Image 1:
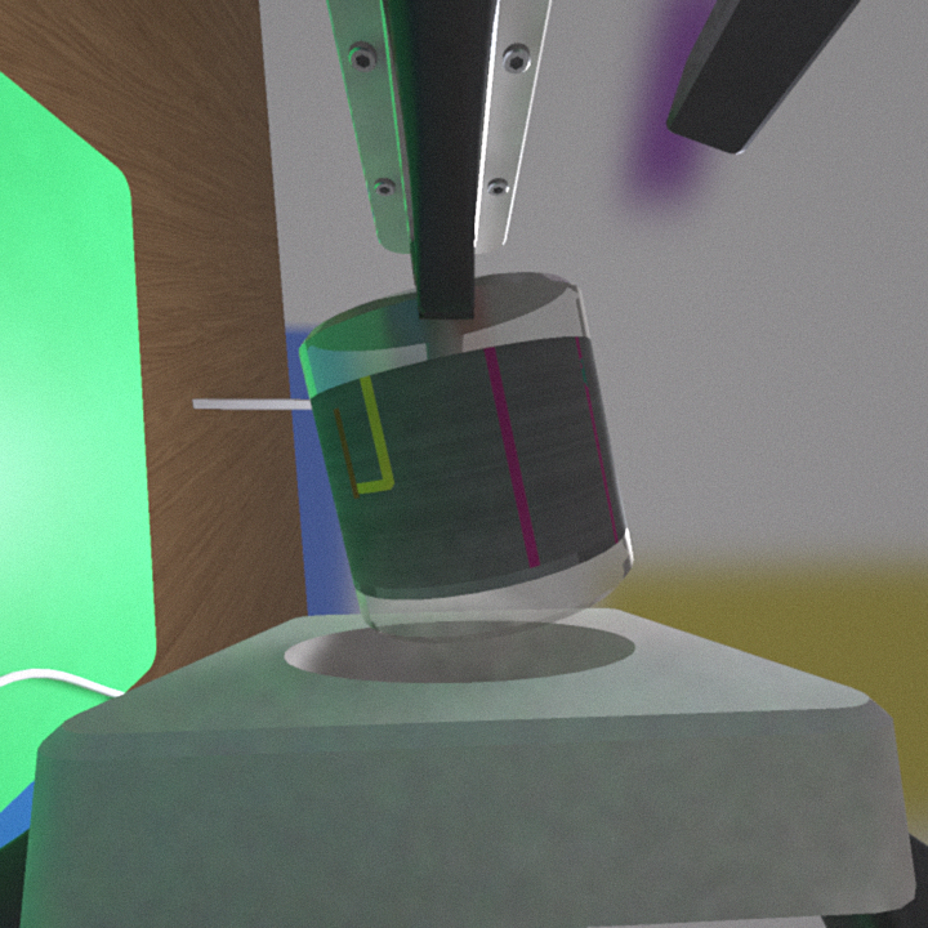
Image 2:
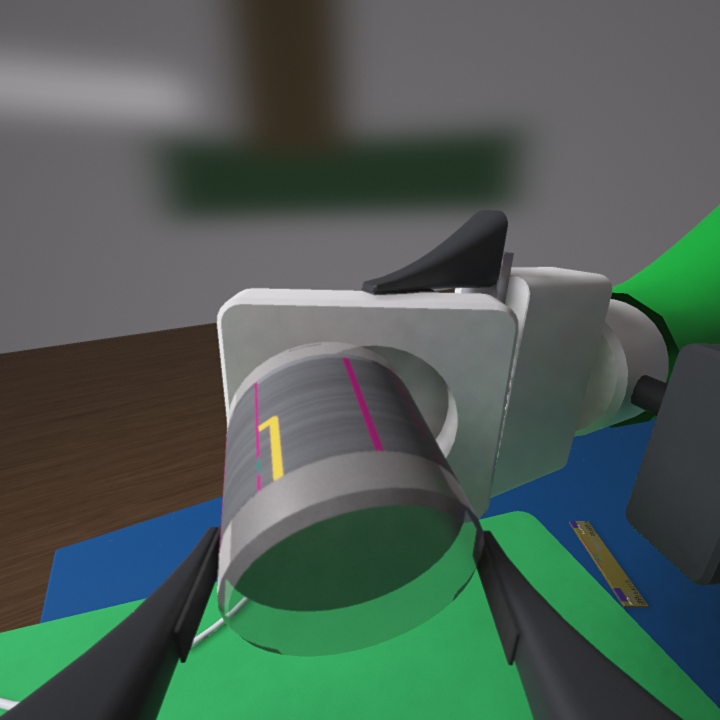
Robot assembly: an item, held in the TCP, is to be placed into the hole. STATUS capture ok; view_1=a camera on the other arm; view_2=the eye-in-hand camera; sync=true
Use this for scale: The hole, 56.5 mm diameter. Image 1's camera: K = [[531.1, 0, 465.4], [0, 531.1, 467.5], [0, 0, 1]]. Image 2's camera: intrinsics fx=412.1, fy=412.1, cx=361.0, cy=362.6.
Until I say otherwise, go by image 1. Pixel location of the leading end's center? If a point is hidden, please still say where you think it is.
(496, 586)
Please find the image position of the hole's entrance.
(460, 642)
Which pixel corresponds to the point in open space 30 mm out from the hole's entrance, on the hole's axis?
(457, 466)
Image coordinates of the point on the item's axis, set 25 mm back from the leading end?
(470, 465)
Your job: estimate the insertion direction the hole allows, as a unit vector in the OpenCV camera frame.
[0.02, 0.99, -0.16]
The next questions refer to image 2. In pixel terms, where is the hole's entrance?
(372, 426)
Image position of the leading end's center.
(321, 416)
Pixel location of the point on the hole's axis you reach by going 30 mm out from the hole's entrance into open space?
(375, 484)
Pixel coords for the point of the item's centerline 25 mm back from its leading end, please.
(335, 478)
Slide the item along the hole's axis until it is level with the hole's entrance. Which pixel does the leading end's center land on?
(323, 404)
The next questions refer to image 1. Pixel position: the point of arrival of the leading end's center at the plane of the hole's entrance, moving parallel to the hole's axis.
(498, 627)
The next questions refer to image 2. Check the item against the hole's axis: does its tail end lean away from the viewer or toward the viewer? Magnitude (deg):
Away, 11 degrees
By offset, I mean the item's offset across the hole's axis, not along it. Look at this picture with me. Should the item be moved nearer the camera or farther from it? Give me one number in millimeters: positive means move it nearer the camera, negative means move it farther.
-7 mm
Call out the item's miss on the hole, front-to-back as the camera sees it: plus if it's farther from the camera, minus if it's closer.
-7 mm
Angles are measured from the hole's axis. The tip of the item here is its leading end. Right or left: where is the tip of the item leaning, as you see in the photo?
left
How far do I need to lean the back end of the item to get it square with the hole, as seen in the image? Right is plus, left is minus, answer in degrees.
-13°
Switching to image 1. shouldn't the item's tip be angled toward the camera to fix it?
yes
